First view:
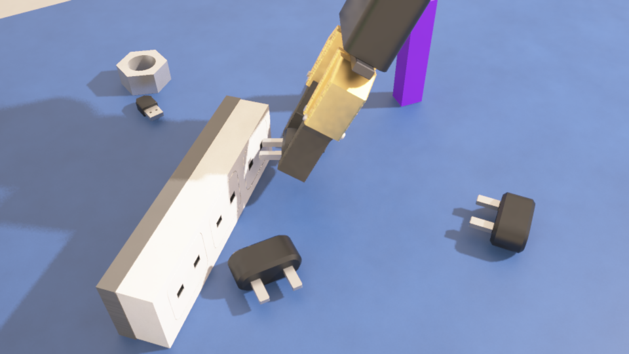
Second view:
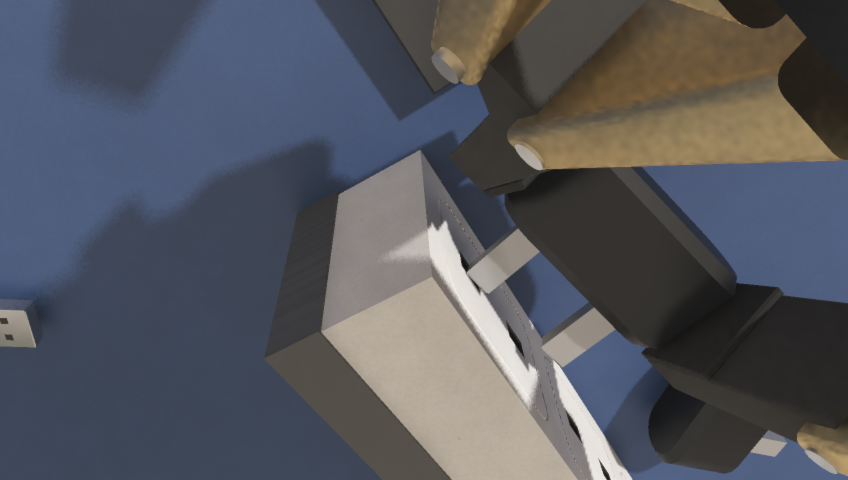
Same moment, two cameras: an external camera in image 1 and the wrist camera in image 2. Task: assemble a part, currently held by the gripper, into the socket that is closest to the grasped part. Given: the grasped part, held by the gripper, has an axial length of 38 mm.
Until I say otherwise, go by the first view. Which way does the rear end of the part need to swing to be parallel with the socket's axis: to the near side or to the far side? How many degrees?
Near side, 11°
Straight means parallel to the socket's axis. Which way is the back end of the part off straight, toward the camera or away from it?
Away from the camera, by 11°.
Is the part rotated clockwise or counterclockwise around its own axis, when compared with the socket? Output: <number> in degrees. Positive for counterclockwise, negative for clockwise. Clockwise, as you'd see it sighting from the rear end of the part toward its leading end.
-18
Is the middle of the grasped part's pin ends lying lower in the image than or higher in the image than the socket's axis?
Higher
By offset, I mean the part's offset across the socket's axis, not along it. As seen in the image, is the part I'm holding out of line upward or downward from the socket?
upward
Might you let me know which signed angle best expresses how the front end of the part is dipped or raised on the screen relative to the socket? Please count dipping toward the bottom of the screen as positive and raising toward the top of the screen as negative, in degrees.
+12°
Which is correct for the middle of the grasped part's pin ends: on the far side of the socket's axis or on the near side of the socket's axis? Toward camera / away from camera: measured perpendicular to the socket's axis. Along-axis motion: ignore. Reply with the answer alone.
Near side
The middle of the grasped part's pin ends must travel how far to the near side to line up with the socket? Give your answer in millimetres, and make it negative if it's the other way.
-4
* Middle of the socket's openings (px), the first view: (256,154)
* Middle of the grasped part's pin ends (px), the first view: (261,148)
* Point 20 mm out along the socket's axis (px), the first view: (282,159)
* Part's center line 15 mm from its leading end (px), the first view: (282,148)
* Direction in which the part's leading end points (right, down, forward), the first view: [-1.00, 0.01, 0.01]
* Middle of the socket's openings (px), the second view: (493,306)
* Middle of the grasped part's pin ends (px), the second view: (514,317)
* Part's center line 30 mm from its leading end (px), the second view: (630,225)
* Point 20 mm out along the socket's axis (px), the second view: (578,266)
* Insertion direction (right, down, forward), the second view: [-0.86, 0.44, 0.24]
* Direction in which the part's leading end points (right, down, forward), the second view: [-0.68, 0.62, 0.38]
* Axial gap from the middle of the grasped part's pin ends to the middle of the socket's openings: 4 mm
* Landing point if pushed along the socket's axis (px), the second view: (497,325)
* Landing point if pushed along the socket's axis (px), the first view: (255,147)
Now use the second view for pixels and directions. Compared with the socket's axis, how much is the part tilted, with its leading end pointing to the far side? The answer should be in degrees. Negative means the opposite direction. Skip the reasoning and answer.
11
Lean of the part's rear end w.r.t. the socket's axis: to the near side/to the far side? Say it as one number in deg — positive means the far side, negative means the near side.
-11
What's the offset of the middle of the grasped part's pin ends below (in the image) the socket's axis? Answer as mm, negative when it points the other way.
4
